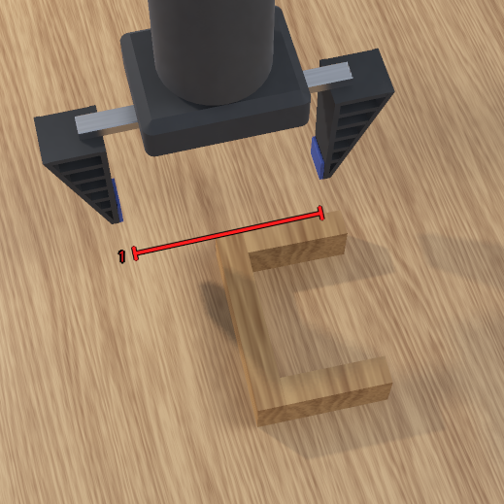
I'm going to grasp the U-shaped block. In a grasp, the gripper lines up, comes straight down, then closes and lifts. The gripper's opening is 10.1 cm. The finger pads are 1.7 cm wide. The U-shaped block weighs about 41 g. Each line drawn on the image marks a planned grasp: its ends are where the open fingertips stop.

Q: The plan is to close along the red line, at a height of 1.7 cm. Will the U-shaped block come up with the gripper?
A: No.
